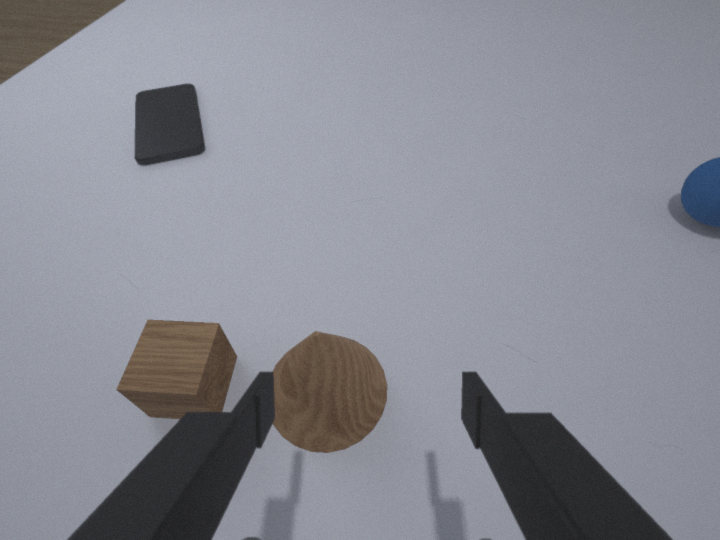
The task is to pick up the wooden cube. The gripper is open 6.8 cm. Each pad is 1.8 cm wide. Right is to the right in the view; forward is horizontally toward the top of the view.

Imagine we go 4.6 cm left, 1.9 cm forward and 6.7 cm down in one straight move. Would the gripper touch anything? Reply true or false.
false
